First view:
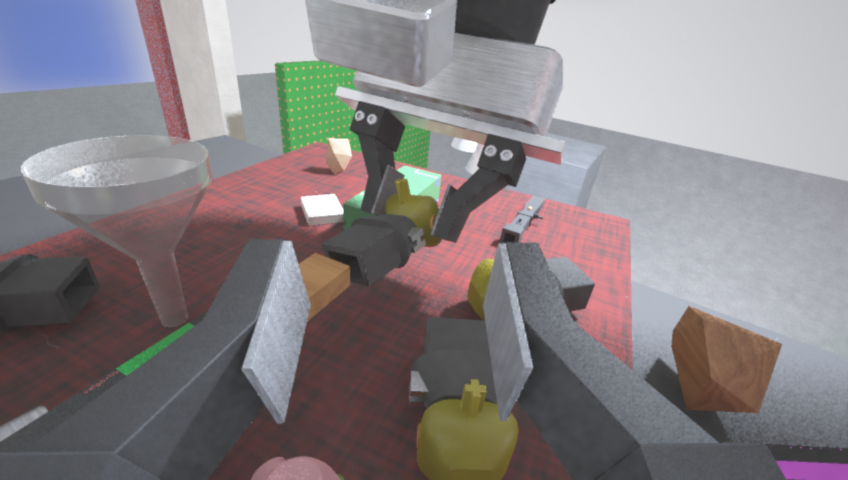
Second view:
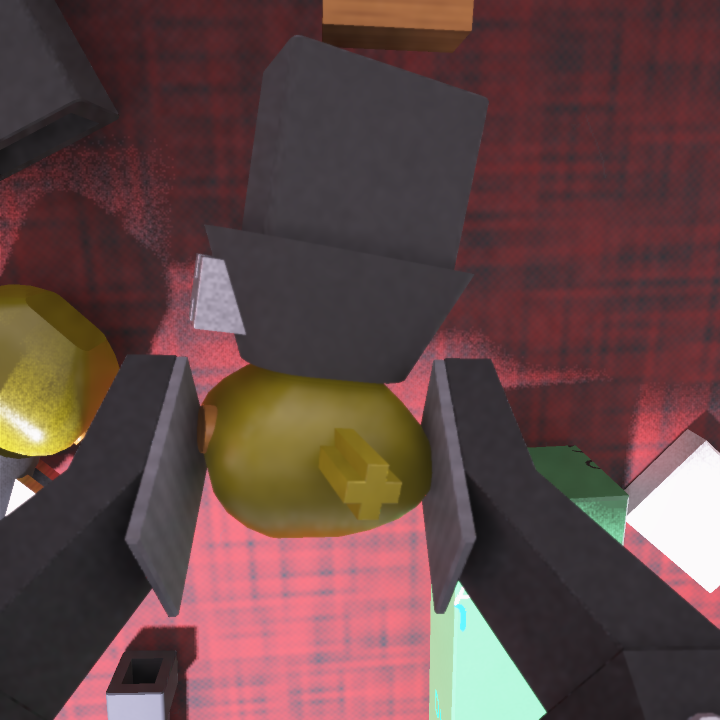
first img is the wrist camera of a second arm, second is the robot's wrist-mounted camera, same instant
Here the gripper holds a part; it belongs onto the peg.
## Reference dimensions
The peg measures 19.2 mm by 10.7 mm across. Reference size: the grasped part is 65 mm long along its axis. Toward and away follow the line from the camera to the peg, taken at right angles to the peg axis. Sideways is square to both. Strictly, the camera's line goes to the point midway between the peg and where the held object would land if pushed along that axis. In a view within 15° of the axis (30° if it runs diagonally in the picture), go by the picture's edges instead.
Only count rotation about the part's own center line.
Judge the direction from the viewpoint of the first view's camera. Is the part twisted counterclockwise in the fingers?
yes

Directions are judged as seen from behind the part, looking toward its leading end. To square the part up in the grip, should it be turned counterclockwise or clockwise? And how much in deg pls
18.3° counterclockwise
